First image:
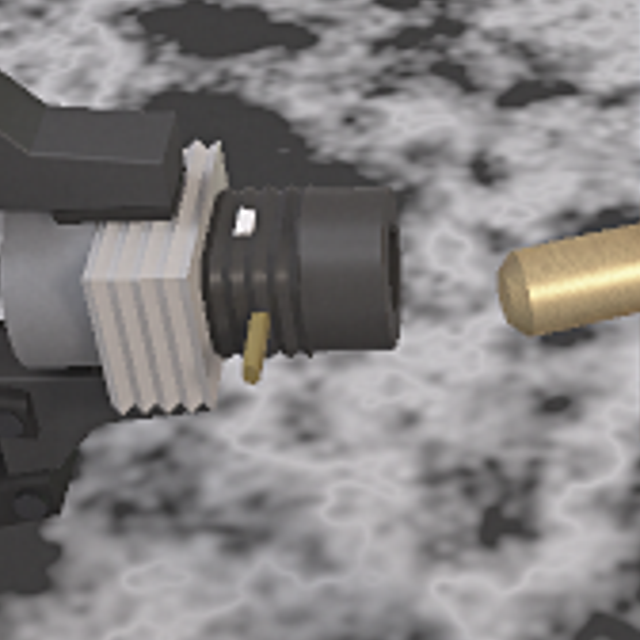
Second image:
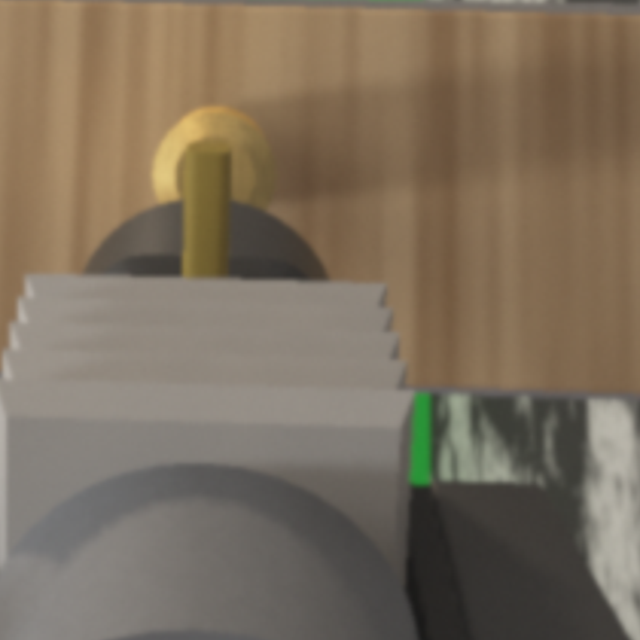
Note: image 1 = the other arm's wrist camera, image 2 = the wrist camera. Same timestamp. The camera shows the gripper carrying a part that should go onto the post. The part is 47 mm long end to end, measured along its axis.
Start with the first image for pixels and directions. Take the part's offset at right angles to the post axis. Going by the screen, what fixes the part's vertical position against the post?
Bring it lower
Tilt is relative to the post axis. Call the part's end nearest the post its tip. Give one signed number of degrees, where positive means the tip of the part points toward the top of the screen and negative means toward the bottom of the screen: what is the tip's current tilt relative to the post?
-10.4
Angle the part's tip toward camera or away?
away
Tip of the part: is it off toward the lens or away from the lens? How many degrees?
Toward the lens, 14.8°
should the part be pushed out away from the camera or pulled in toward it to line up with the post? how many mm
pulled in toward the camera, 7.7 mm
